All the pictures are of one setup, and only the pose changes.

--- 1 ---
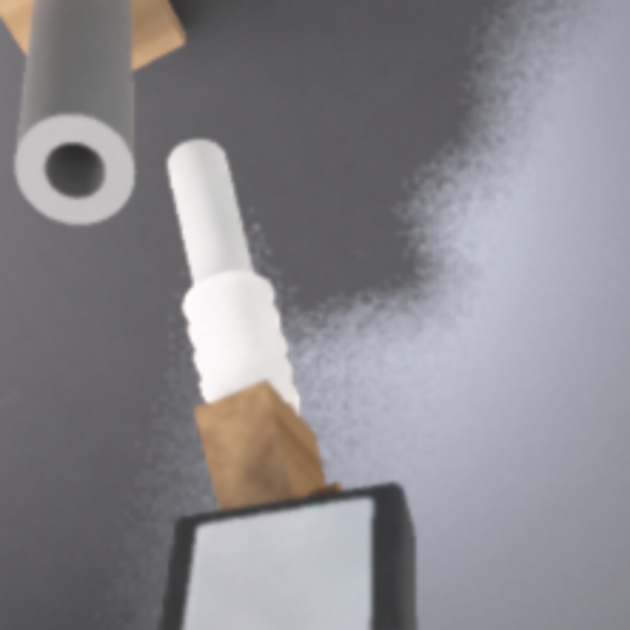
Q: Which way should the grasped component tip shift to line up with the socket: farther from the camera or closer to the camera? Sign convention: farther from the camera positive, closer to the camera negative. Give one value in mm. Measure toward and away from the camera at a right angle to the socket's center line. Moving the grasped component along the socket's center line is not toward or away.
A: 3
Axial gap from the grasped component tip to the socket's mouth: 2 mm

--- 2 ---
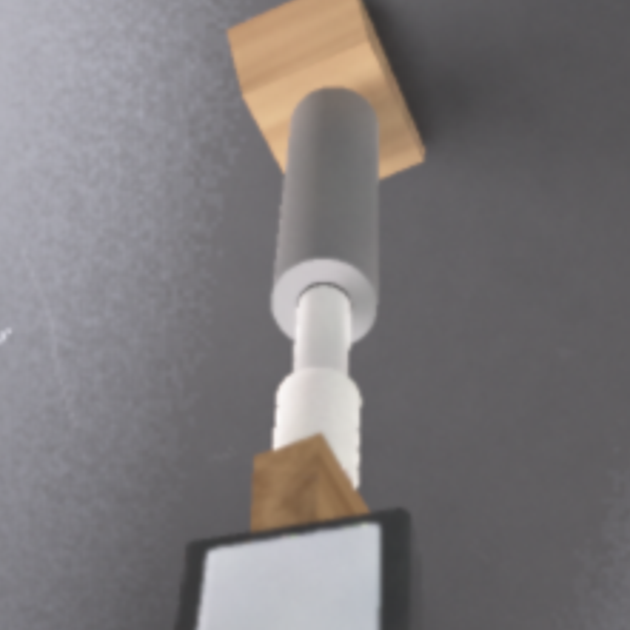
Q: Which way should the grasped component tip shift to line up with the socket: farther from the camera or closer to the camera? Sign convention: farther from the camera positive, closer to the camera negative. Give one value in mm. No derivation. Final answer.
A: 0
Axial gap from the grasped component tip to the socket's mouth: 0 mm

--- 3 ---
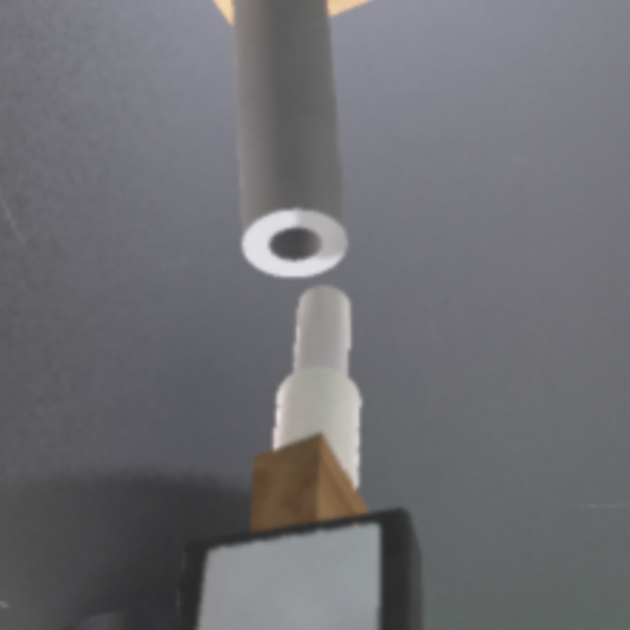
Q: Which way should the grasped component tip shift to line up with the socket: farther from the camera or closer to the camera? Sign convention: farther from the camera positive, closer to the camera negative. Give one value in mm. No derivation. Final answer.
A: -2
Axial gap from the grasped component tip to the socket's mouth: 6 mm

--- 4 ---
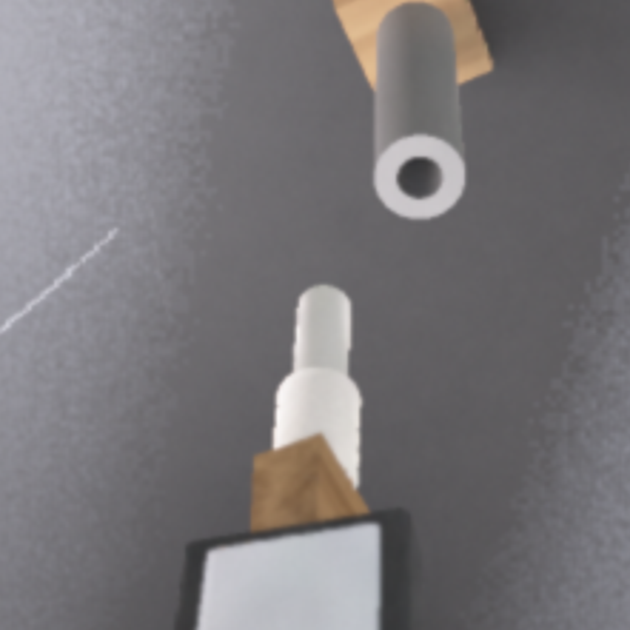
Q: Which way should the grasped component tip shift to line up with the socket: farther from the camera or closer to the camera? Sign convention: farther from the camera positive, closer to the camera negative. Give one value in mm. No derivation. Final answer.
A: 3
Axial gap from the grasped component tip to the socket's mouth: 30 mm

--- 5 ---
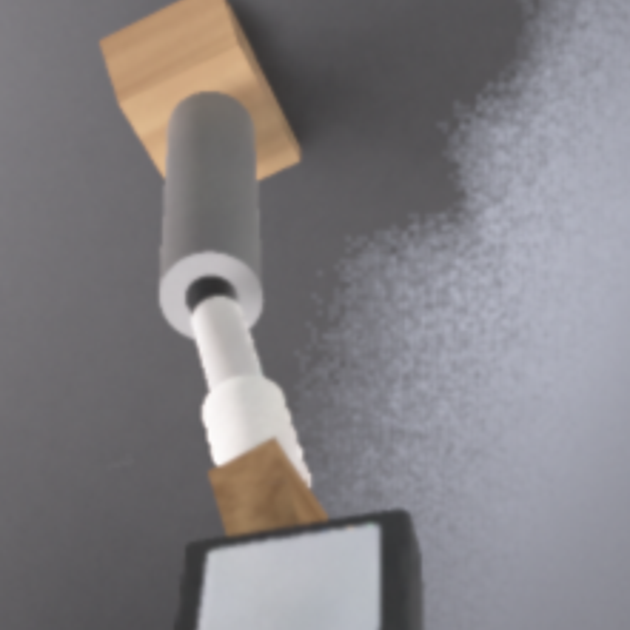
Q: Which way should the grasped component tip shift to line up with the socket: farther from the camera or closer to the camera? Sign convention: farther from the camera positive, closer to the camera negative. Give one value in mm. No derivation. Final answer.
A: 1
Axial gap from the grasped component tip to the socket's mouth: 5 mm

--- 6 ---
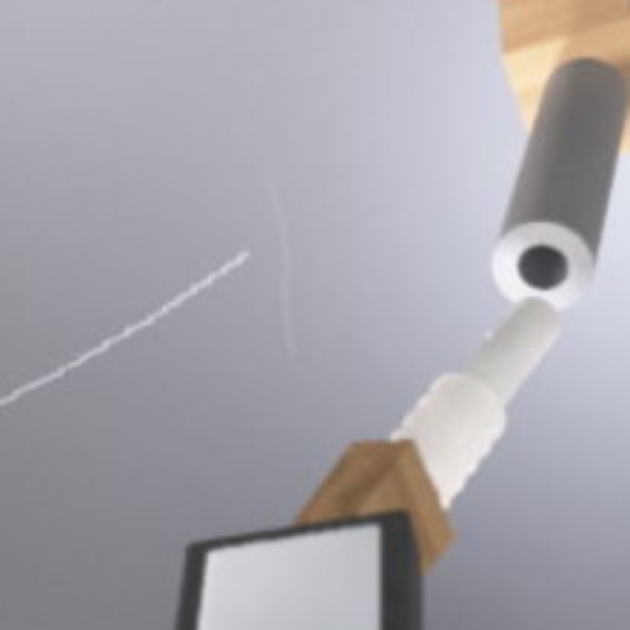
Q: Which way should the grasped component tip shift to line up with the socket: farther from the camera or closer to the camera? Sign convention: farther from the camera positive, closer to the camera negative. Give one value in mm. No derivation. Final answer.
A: 1
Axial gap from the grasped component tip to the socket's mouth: 10 mm

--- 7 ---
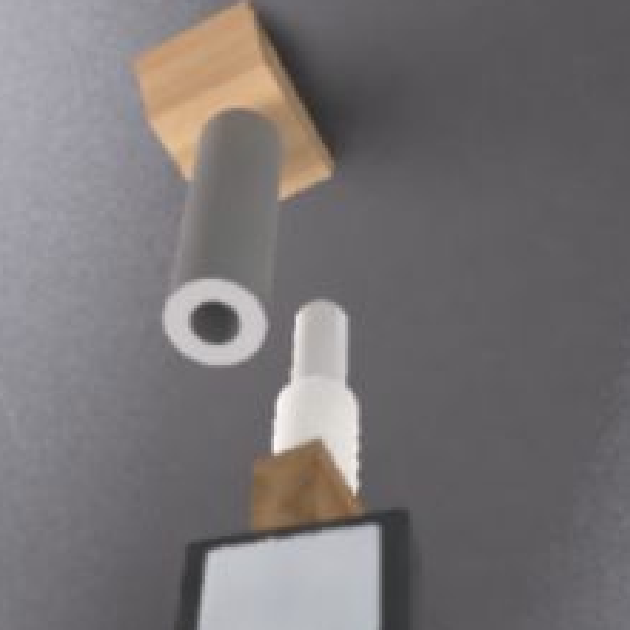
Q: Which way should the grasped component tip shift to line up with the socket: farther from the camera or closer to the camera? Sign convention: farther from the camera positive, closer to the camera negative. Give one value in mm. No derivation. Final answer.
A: 4
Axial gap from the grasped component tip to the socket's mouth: 3 mm

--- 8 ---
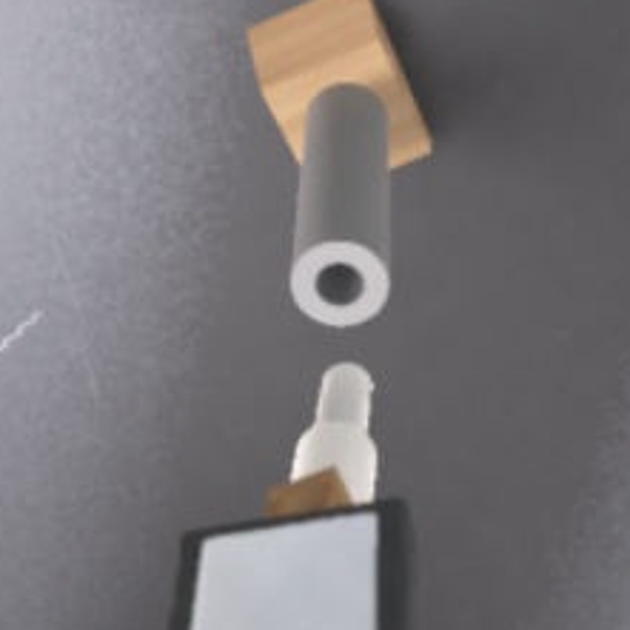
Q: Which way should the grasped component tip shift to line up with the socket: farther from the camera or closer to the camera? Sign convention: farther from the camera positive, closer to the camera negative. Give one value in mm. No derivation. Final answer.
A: -4
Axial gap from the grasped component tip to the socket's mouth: 12 mm
